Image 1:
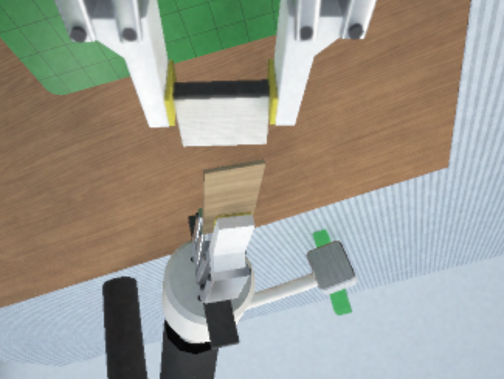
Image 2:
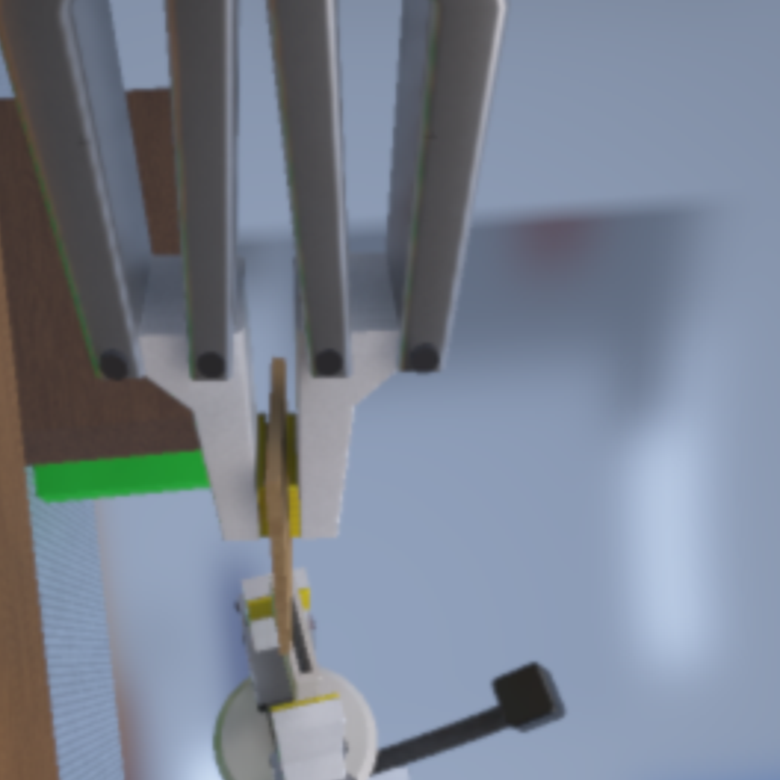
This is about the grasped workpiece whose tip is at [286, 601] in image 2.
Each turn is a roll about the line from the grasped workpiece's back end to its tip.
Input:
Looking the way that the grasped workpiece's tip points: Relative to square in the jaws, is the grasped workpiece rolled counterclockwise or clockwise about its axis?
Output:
Clockwise

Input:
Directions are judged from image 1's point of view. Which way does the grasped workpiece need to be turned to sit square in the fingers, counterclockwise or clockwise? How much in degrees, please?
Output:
Clockwise, 3°
